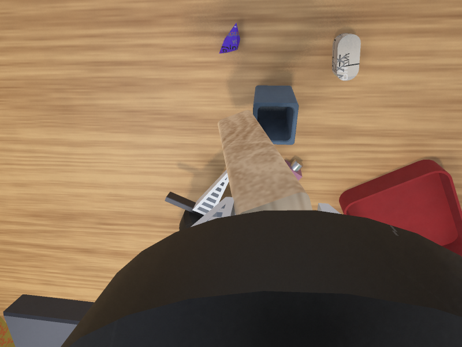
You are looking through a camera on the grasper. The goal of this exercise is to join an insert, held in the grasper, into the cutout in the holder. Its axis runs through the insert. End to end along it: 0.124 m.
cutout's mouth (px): (274, 124)
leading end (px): (238, 131)
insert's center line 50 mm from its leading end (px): (248, 155)
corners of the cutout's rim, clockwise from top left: (257, 106), (294, 107), (290, 141), (256, 140)
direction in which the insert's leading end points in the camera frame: [-0.11, -0.46, 0.88]
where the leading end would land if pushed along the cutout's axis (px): (239, 126)
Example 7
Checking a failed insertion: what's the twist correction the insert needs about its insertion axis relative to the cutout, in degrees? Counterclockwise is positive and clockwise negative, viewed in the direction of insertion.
-18°
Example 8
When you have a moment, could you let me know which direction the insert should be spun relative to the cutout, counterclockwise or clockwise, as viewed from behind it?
Clockwise
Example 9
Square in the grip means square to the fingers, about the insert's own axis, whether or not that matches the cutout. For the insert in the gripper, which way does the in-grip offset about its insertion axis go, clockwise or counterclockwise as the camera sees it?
counterclockwise
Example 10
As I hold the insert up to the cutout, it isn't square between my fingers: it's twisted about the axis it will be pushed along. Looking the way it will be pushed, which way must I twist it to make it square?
Clockwise
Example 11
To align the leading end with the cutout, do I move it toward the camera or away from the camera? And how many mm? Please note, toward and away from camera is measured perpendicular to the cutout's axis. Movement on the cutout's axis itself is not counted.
toward, 3.5 mm
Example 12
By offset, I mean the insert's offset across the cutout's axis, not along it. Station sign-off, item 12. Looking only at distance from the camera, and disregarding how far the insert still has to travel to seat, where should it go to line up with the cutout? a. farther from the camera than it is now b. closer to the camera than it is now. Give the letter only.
b
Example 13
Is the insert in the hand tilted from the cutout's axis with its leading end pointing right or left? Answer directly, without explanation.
left
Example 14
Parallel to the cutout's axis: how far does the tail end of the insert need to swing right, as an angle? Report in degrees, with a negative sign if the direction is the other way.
-12
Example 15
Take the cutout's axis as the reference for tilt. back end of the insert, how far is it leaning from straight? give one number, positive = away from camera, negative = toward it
-4°
